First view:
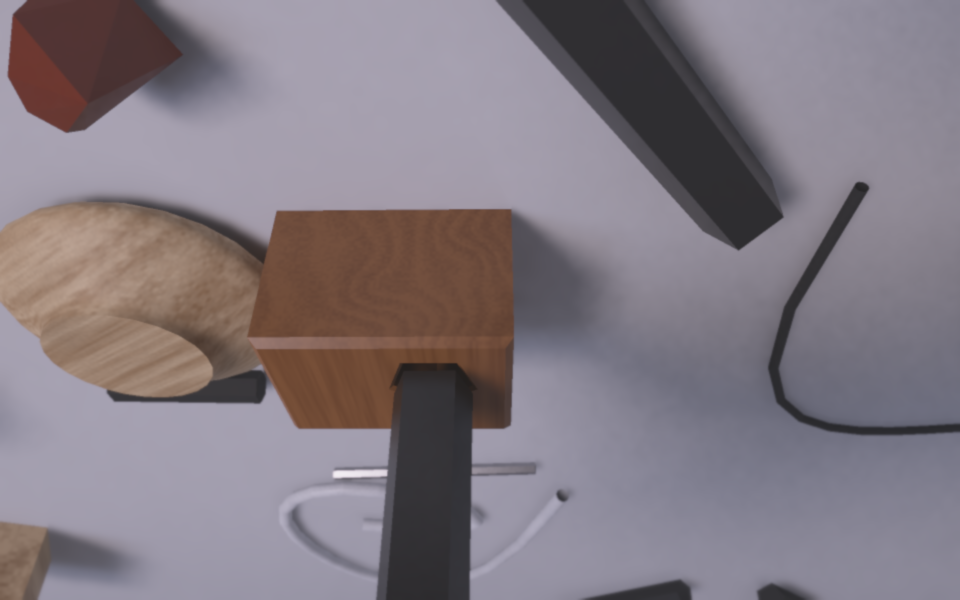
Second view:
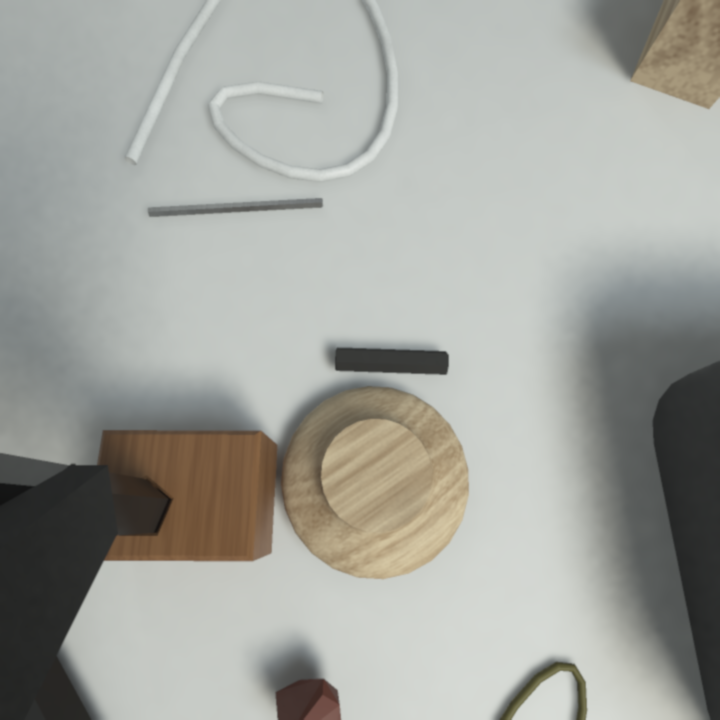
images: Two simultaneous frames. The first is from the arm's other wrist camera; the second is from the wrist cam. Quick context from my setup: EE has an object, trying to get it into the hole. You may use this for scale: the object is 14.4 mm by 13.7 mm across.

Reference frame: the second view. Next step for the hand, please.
It's lined up and straight, so slide it straight in.
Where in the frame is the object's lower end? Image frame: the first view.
[432, 387]
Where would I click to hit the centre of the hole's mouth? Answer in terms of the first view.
[432, 382]
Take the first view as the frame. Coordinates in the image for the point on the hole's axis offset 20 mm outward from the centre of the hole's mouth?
[426, 489]
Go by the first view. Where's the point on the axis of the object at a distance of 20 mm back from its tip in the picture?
[426, 496]
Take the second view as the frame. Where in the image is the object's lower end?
[139, 508]
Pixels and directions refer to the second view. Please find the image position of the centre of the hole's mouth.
[141, 508]
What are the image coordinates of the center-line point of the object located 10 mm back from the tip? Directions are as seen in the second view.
[122, 507]
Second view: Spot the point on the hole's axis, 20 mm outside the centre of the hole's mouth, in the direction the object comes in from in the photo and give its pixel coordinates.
[104, 506]
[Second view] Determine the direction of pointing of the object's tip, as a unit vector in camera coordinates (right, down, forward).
[0.00, 0.31, 0.95]
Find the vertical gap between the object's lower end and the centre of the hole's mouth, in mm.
1.1 mm
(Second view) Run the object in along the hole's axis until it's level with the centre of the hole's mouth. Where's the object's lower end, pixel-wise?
[141, 508]
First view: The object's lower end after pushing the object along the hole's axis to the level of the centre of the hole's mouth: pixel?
[432, 382]
